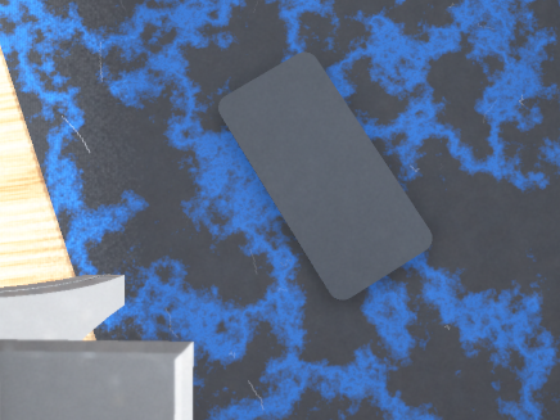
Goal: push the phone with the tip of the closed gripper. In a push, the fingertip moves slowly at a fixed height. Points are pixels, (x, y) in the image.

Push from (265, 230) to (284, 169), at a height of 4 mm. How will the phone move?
It slides, and turns clockwise by about 15° (seen from above).
